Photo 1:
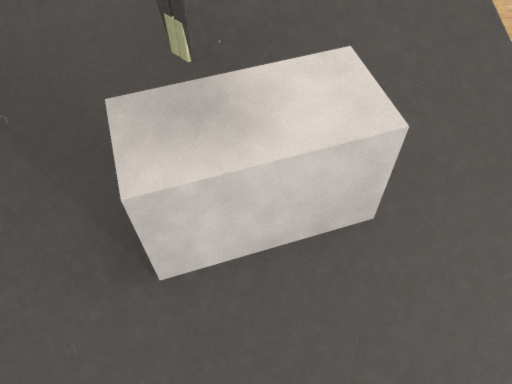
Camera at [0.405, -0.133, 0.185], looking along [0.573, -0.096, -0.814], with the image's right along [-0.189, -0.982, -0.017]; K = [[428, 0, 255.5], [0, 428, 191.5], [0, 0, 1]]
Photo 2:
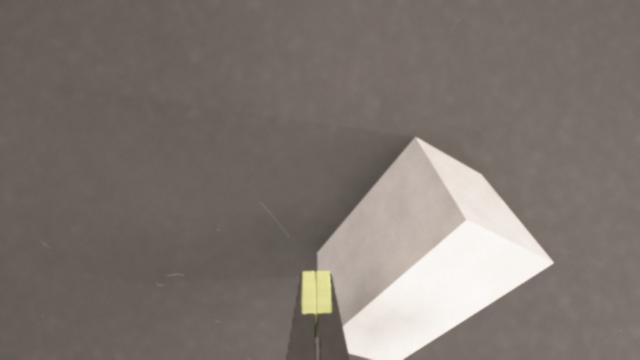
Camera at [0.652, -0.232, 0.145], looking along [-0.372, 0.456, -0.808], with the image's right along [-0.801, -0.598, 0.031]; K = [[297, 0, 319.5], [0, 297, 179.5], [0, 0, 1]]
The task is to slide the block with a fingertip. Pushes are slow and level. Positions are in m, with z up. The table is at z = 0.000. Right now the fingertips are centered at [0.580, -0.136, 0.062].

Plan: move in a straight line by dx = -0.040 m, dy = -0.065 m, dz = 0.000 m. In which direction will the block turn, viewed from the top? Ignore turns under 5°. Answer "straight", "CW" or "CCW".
CW

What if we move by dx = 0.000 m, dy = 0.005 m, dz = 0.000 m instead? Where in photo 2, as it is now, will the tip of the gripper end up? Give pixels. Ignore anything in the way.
[309, 289]

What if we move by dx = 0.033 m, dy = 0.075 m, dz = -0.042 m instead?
[205, 268]

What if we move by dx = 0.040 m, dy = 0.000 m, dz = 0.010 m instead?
[234, 270]

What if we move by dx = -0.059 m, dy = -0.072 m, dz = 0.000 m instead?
[526, 246]

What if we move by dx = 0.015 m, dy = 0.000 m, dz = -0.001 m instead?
[288, 270]

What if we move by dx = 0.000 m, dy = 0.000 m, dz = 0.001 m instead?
[316, 285]
